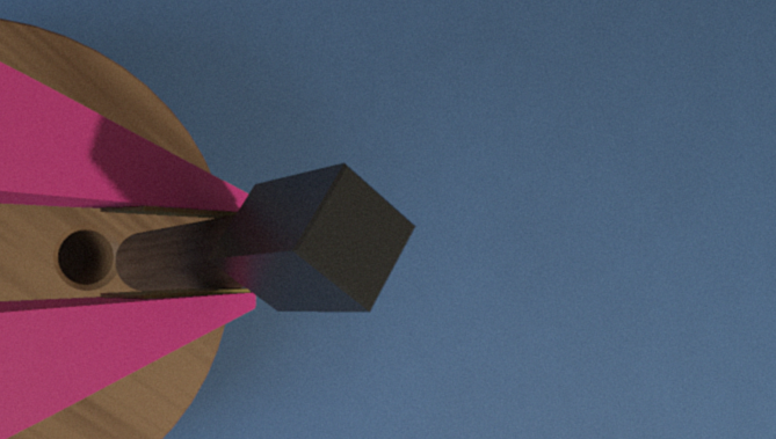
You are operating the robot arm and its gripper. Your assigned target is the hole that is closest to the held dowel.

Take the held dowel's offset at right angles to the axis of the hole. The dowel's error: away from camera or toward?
Away from the camera.

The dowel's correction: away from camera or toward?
Toward the camera.

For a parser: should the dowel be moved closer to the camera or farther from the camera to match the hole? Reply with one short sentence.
It should be moved closer to the camera.

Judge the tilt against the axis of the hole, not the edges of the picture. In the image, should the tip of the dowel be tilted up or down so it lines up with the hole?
up

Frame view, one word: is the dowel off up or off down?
down

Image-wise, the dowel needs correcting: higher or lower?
Higher
